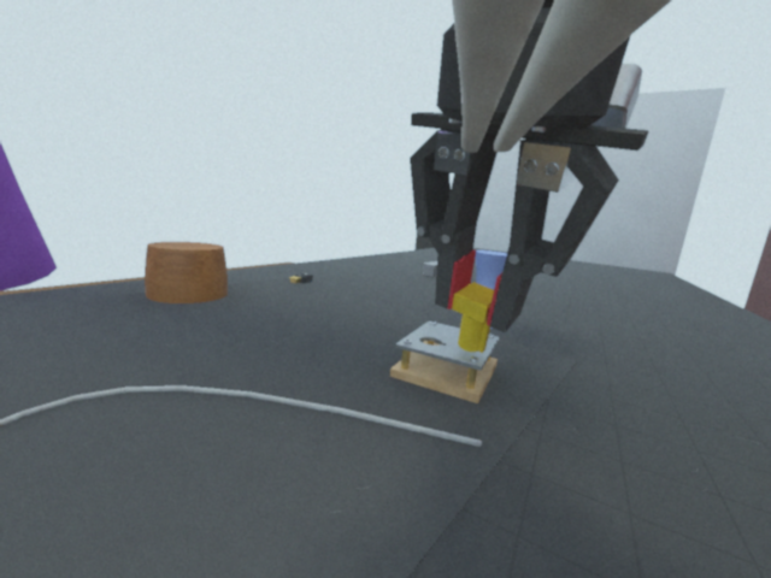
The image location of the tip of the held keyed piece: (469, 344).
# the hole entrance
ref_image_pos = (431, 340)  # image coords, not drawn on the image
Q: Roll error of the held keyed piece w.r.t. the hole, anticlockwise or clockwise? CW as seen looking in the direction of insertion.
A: Clockwise
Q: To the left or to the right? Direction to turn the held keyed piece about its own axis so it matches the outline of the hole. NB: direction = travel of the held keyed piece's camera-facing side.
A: Right
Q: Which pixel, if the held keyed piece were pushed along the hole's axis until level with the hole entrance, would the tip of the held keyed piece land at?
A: (468, 351)
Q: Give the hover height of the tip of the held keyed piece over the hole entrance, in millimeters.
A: 4.5 mm
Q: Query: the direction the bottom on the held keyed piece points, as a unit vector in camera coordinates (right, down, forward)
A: [-0.03, 0.86, 0.50]
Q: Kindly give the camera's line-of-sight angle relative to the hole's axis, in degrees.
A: 70 degrees
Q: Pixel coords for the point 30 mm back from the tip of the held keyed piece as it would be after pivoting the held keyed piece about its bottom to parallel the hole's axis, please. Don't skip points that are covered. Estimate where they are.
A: (477, 296)
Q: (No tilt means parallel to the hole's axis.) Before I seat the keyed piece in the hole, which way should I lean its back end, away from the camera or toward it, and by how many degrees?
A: Away from the camera, by 18 degrees.
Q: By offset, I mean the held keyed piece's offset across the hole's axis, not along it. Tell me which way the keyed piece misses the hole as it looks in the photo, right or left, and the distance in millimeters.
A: Right, 23.4 millimeters
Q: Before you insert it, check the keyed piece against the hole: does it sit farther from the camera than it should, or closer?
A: Closer
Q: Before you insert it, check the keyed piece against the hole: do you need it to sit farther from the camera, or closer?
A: Farther
